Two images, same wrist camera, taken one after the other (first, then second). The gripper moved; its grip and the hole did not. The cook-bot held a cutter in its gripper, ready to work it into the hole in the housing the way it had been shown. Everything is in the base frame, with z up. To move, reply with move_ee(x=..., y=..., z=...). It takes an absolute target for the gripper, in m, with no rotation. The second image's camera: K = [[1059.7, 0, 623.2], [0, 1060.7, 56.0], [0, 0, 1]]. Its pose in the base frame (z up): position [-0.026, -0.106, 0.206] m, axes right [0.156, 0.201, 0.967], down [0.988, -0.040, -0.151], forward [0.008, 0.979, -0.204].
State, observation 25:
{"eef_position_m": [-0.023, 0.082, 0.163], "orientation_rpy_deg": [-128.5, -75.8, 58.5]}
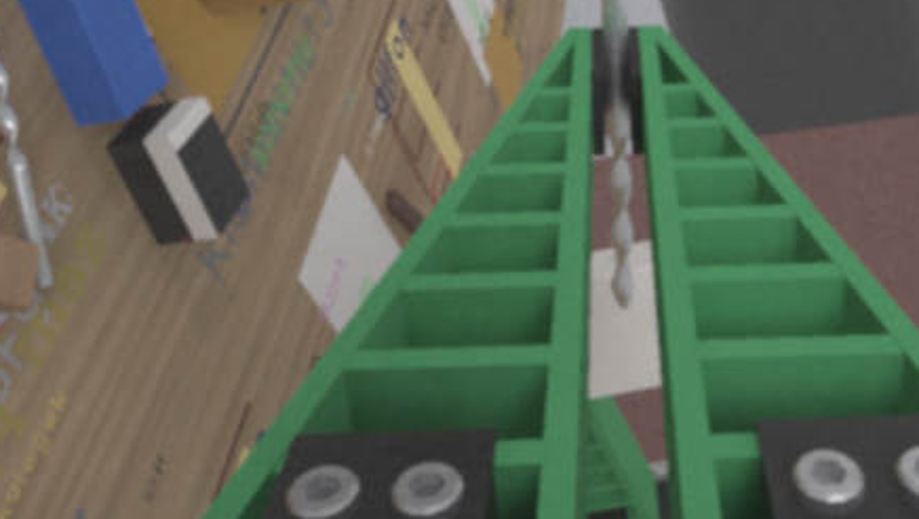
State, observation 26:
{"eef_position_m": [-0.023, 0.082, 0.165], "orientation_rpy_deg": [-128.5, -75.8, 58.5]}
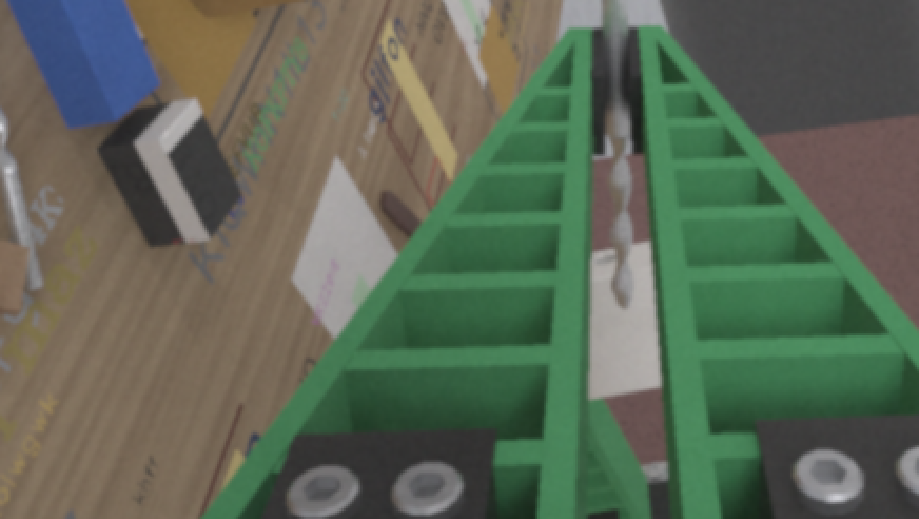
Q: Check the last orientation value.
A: [-128.5, -75.8, 58.5]
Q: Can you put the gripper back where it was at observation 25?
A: move_ee(x=-0.023, y=0.082, z=0.163)
